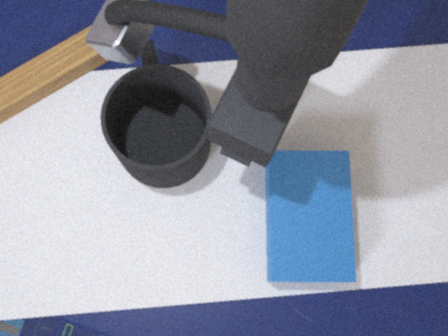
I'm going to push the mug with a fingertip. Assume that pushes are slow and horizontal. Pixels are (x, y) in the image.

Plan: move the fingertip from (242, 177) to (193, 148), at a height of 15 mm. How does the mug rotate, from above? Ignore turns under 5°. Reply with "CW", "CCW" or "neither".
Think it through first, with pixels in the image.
In the image, it goes mostly left.
The center of mass is at (160, 126). Projected to the push's height, it's at (161, 131).
The push's line passes through the center of mass.
Pushing left, through the center of mass, slides it with almost no turn.
Answer: neither
